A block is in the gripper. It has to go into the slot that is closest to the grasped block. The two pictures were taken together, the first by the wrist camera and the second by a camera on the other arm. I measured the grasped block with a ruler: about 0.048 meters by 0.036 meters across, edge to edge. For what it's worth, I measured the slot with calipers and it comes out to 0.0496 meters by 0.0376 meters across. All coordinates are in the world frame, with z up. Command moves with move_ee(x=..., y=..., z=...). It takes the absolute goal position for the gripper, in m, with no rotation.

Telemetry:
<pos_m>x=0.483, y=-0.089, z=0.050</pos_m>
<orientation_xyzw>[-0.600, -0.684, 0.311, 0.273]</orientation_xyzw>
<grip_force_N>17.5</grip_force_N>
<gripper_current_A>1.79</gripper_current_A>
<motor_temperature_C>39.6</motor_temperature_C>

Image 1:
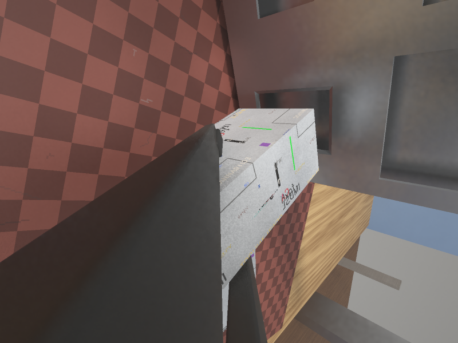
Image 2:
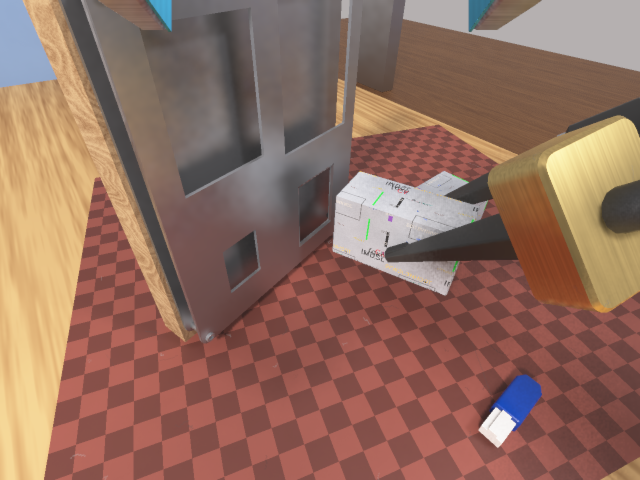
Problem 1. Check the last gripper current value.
1.79 A
